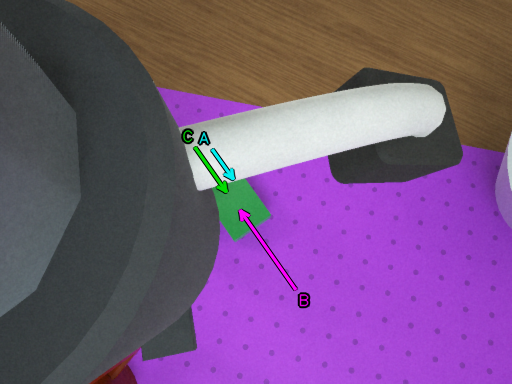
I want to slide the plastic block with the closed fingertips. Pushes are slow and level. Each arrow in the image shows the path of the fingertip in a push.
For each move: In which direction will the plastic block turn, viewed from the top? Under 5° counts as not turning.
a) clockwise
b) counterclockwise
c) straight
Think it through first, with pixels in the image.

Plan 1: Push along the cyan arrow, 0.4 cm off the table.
Center of mass: (234, 202)
Path: (212, 150) to (232, 178)
Looking along the push, its line passes 0.9 cm left of the center of mass.
Pushing on the left turns it clockwise.
Answer: a
